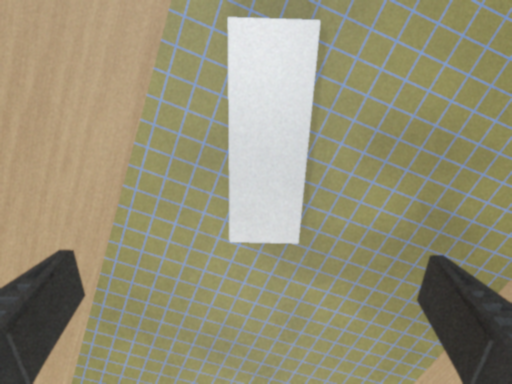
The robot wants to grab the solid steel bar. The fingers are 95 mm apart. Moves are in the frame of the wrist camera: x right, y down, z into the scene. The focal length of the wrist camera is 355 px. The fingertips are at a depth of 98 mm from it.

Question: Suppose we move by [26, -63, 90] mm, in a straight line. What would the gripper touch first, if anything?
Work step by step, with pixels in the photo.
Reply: Path of the gripper's tip: [252, 275] to [302, 117]
Height above the table: 124 mm to 16 mm
Nothing is in the way.
Answer: Nothing
